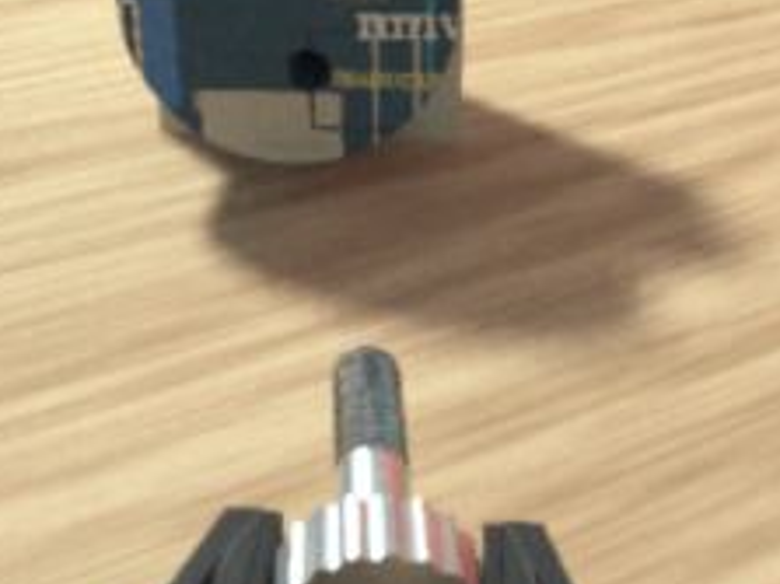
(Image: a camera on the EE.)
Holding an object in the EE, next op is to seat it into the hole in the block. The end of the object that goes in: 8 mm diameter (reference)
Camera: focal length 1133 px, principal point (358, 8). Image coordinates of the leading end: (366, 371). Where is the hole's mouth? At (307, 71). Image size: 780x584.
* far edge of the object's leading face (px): (359, 396)
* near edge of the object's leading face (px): (373, 345)
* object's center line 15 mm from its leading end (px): (371, 471)
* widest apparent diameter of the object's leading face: 66 px
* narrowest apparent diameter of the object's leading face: 52 px
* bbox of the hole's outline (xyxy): [283, 49, 331, 93]
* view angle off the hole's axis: 25°
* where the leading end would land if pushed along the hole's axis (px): (402, 114)
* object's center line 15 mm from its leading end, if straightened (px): (353, 465)
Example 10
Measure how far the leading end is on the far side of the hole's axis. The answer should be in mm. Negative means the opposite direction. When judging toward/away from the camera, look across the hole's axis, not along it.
3.6
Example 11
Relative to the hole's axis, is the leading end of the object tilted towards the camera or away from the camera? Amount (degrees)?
1° towards
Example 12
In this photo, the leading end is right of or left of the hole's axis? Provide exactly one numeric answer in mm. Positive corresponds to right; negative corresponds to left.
17.5
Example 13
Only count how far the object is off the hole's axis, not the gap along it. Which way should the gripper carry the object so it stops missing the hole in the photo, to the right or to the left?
It should carry it to the left.
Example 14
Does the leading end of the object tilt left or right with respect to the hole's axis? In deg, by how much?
8° left
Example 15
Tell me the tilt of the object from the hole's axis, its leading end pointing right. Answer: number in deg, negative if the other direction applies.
-8
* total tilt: 8°
